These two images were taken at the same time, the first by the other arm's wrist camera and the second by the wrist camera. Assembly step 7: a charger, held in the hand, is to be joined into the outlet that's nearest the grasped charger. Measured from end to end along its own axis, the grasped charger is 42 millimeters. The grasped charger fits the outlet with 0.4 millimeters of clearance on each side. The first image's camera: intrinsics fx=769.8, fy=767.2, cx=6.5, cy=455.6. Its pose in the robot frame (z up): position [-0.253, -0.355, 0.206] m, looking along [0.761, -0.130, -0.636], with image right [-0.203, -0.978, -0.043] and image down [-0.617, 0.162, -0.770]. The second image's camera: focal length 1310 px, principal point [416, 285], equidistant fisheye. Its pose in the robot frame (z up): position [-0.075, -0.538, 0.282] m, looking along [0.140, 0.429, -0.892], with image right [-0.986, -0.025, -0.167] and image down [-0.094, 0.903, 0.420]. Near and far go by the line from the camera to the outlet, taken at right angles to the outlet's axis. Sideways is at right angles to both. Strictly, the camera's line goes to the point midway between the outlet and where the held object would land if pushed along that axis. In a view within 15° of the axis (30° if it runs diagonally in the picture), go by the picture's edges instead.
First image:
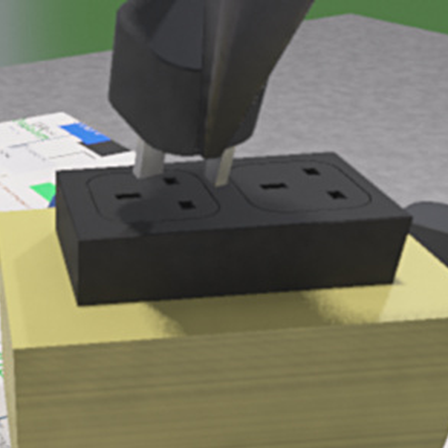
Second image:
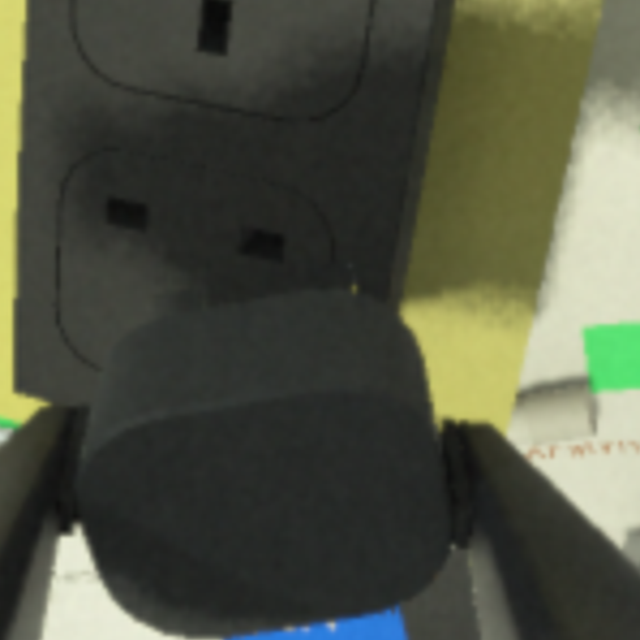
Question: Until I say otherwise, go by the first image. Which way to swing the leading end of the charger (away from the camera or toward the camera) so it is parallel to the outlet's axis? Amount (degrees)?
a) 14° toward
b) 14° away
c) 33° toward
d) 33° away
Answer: a

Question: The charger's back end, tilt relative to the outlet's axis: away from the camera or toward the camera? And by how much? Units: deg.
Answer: Toward, 14°

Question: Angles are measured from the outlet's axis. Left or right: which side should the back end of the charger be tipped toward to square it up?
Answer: Left

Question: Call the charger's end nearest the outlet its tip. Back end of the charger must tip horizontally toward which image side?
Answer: Left

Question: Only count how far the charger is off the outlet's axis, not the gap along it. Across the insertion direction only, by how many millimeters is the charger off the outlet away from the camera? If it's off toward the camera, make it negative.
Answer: -16 mm

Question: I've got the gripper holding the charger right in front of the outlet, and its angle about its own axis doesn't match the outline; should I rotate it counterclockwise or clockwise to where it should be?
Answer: Rotate it 18° clockwise.

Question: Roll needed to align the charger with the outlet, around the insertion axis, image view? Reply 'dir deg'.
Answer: cw 18
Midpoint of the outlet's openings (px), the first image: [150, 194]
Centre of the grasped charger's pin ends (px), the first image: [169, 168]
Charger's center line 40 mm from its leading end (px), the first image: [193, 34]
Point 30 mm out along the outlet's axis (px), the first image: [158, 99]
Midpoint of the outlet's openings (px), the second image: [188, 284]
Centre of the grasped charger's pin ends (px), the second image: [267, 346]
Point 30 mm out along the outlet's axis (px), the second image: [119, 377]
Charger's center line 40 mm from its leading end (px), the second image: [265, 512]
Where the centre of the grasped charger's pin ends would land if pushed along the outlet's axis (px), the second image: [292, 303]
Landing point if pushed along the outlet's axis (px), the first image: [164, 213]
